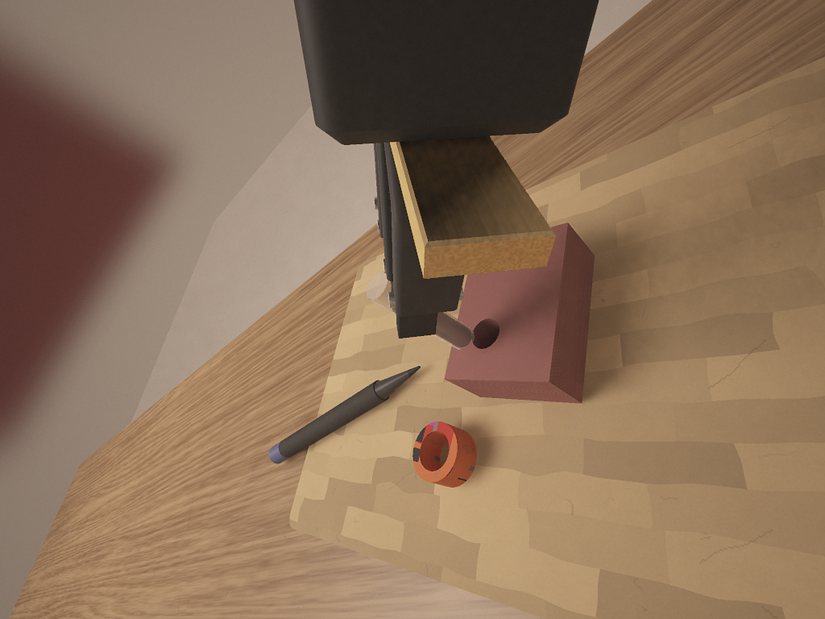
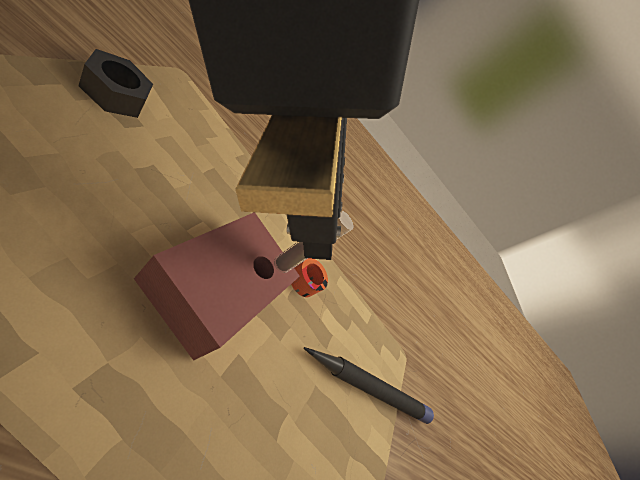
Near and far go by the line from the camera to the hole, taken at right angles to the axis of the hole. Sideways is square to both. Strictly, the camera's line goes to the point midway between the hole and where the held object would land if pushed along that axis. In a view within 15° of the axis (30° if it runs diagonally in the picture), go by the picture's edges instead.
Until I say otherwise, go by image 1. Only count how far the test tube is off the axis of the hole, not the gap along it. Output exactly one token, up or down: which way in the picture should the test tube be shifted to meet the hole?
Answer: up
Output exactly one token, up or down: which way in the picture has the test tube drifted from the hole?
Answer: down
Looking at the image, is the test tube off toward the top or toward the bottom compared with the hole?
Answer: It's off toward the bottom of the image.
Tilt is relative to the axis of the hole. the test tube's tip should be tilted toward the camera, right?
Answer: yes
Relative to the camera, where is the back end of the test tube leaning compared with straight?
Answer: Toward the camera
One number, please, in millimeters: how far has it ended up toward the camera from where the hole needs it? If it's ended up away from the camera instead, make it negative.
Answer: -1 mm
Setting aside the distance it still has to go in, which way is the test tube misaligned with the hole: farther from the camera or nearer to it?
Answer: Farther
